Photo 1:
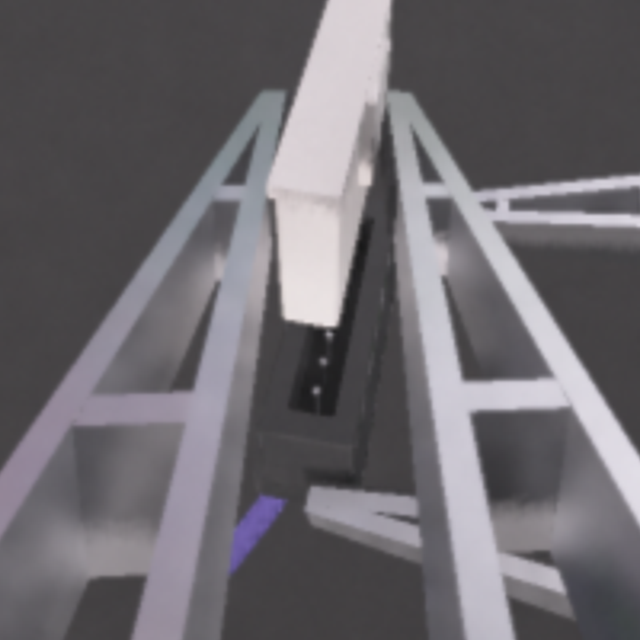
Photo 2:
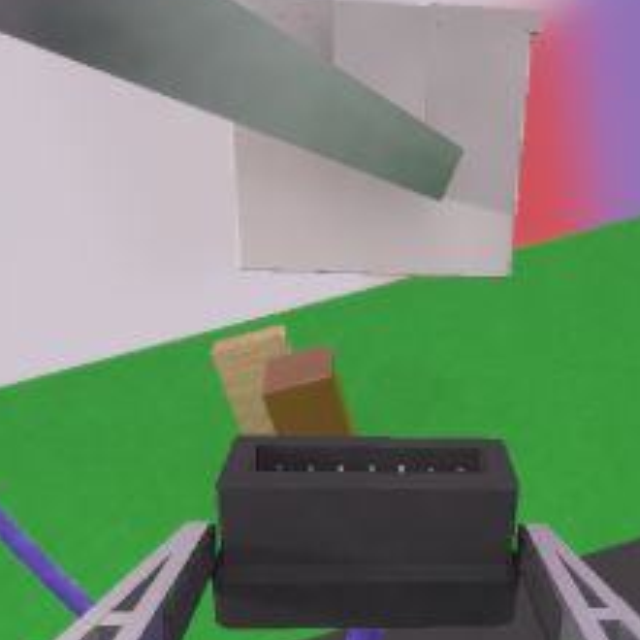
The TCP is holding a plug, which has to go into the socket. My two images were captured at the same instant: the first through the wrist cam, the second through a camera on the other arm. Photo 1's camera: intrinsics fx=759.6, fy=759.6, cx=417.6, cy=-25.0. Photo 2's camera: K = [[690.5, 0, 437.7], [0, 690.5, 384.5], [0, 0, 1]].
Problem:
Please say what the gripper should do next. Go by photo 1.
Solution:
It's lined up and straight, so guide it straight in.
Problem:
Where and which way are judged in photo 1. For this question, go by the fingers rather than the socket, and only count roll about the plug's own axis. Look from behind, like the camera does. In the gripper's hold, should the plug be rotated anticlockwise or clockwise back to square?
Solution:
It should be rotated anticlockwise by 11 degrees.
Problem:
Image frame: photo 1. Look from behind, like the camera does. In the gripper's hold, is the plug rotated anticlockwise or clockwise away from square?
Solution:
It's rotated clockwise by 11 degrees.
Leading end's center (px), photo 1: x=338, y=207
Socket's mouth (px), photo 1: x=335, y=303
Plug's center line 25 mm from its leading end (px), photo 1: x=340, y=85
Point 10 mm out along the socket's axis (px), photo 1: x=336, y=271
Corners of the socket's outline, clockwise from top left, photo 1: x=336, y=211, x=374, y=217, x=334, y=417, x=286, y=409
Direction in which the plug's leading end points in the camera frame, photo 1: [-0.08, 0.76, 0.65]
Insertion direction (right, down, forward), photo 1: [-0.08, 0.76, 0.64]
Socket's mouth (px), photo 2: x=371, y=459
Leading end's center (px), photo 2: x=376, y=268
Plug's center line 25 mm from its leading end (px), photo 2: x=380, y=43
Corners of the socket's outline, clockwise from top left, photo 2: x=255, y=445, x=484, y=448, x=491, y=473, x=247, y=470
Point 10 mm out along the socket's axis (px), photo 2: x=373, y=393
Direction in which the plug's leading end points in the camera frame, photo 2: [-0.05, 0.92, 0.40]
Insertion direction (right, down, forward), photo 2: [-0.06, 0.92, 0.40]
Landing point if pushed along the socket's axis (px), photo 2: x=372, y=459
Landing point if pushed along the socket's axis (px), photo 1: x=335, y=303
